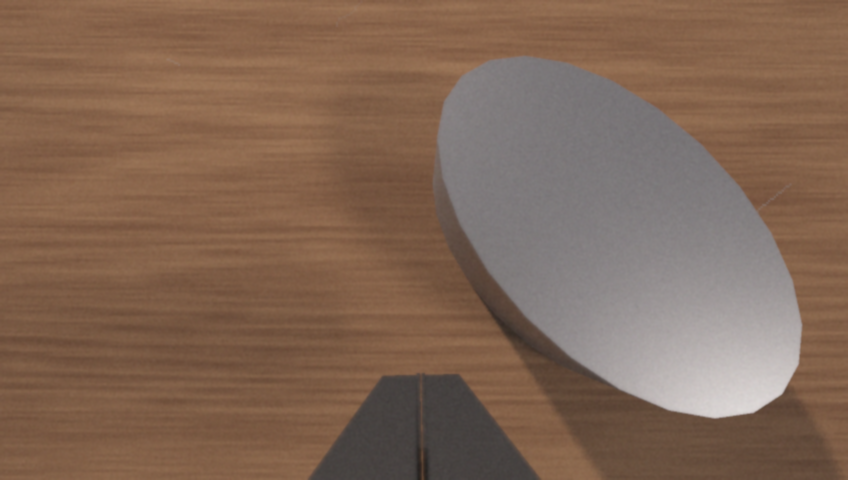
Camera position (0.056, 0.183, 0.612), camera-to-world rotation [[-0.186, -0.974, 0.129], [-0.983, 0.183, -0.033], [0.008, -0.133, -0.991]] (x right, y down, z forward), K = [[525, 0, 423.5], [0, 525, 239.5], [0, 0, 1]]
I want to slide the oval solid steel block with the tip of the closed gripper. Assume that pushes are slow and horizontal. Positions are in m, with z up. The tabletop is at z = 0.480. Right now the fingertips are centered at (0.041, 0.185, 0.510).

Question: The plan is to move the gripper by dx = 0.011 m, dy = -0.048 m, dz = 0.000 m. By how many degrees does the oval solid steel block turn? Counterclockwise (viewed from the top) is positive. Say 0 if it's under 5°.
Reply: 37
